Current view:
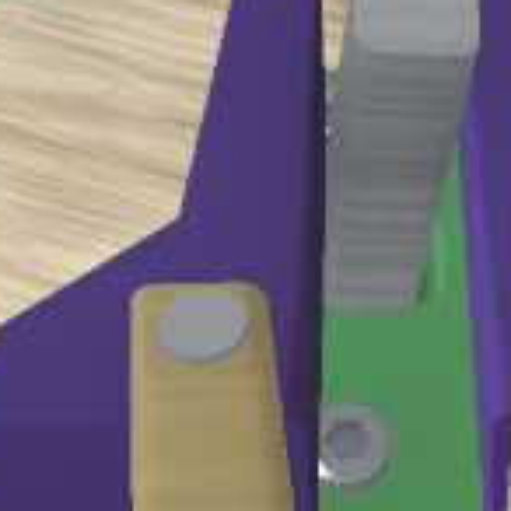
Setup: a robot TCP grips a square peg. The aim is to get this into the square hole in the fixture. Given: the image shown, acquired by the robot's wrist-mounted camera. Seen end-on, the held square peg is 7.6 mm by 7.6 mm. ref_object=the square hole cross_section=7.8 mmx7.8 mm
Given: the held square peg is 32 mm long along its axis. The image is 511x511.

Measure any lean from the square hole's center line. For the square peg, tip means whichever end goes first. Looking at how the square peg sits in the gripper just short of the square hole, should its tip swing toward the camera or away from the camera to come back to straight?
Its tip should swing 4° toward the camera.
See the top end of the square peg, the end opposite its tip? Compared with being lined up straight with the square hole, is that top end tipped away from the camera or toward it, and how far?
Toward the camera, 4 degrees.
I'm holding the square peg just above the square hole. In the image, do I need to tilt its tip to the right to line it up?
Yes
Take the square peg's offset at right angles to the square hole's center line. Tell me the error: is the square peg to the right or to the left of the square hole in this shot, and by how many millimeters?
To the left, 2.3 millimeters
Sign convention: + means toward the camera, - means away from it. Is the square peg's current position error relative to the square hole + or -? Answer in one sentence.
The error is +.
